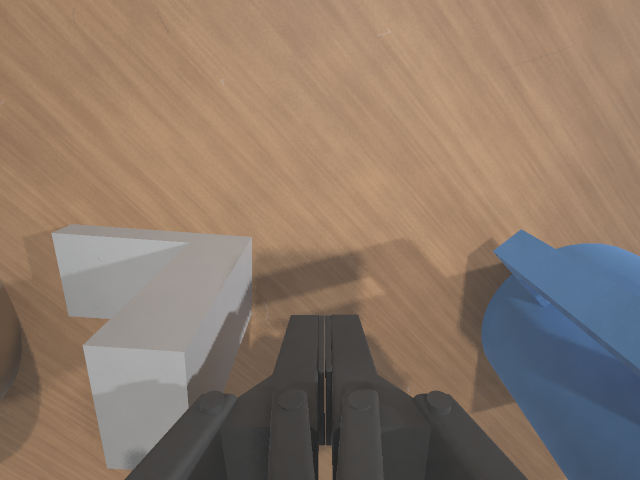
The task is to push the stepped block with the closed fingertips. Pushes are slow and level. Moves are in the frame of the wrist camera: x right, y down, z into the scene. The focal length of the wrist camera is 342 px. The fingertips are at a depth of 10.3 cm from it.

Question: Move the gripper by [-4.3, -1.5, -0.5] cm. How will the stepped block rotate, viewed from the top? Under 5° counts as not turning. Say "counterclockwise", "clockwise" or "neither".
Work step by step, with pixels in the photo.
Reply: The push goes from [324, 348] to [173, 300].
In the photo, it goes mostly left.
The center of mass is at [177, 308]. Projected to the push's height, it's at [149, 344].
The push's line passes above the center of mass.
Pushing left, above the center of mass, turns it counterclockwise.
Answer: counterclockwise

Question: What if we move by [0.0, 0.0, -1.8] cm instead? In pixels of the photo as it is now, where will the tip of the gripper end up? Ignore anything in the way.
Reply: [325, 370]

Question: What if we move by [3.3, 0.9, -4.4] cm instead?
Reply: [519, 479]

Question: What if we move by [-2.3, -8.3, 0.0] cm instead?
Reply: [247, 73]
